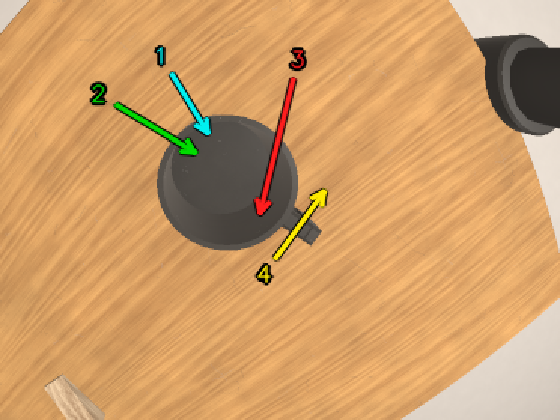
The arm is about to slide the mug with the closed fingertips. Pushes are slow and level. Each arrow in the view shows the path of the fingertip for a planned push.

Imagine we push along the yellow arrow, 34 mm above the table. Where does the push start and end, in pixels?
From (275, 258) to (324, 191)

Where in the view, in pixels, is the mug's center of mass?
(231, 177)

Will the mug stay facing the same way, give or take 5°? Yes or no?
No
